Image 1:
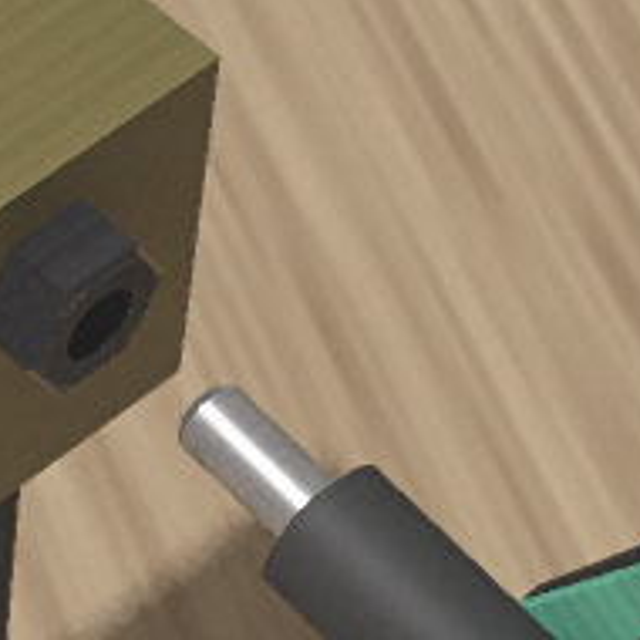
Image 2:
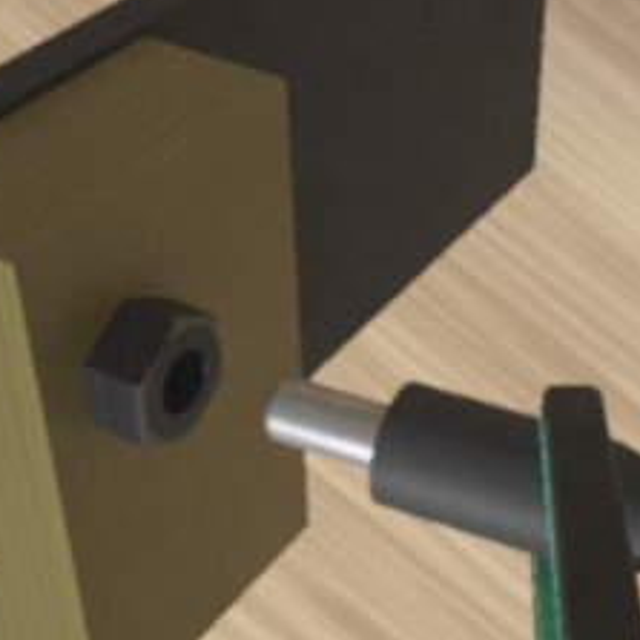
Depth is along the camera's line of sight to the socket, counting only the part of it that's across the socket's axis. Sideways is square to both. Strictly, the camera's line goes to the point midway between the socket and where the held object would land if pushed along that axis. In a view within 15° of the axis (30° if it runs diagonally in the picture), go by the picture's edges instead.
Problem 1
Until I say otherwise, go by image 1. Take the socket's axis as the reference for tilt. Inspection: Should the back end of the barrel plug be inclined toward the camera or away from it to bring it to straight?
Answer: The back end should be inclined 5° toward the camera.
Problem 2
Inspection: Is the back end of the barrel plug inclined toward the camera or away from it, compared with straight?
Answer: The back end is inclined 5° away from the camera.
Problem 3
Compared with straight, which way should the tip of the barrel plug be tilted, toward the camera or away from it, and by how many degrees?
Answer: Away from the camera, 5°
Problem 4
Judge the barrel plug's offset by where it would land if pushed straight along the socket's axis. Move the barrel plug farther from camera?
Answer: No
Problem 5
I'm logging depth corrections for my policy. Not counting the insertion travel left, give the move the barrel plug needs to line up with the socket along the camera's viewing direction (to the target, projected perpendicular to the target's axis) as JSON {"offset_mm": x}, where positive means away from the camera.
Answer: {"offset_mm": -1}
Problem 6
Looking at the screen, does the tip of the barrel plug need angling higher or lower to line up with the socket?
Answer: Lower
